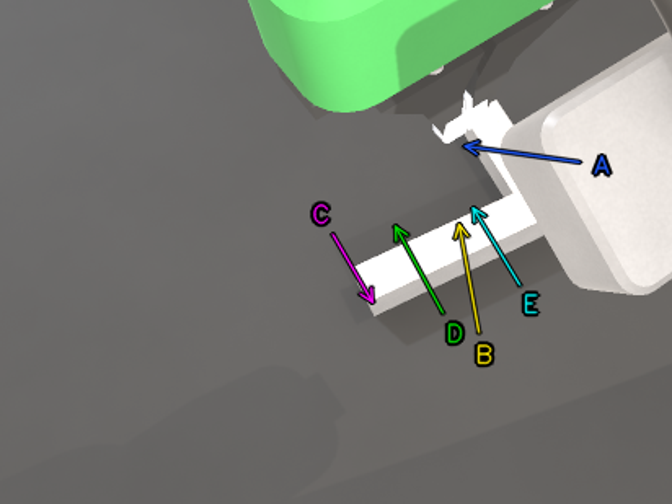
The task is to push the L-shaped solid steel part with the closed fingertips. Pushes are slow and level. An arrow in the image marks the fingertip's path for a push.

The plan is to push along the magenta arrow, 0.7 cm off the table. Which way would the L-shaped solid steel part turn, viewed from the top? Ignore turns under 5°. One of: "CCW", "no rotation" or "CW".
CCW
